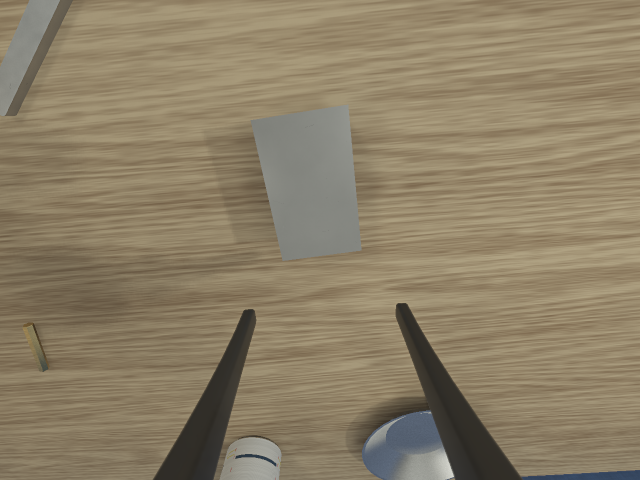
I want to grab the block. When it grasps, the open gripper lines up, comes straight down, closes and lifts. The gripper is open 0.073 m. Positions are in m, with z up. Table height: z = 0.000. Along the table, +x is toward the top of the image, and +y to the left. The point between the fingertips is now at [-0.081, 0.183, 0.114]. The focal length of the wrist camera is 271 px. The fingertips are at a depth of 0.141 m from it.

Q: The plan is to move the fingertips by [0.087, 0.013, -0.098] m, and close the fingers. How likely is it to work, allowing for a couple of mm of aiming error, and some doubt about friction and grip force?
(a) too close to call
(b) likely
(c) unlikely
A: b
